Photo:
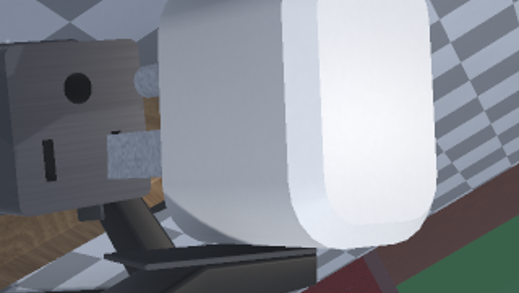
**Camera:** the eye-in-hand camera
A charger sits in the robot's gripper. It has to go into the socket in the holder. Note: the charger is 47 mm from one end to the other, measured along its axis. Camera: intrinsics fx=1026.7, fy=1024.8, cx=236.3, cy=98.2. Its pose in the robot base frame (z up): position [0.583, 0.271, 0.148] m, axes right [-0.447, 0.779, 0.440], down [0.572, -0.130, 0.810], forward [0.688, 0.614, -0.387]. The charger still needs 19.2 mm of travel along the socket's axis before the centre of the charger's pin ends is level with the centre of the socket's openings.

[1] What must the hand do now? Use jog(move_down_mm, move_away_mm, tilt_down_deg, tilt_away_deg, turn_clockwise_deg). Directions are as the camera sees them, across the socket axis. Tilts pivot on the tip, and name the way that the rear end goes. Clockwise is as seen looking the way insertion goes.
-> jog(0.1, -0.1, 3, 0, -6)

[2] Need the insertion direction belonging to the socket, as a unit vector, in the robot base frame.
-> [0.84, 0.00, -0.55]

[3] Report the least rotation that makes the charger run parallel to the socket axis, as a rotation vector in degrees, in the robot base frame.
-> [0, 3, 1]
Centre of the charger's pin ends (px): (146, 121)
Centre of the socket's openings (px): (81, 124)
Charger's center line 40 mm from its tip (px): (334, 100)
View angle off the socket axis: 29°
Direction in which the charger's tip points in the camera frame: [-0.62, 0.08, 0.78]
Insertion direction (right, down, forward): [-0.62, 0.04, 0.79]
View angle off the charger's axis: 33°
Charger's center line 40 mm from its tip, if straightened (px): (333, 115)
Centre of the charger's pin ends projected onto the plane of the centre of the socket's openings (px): (82, 123)
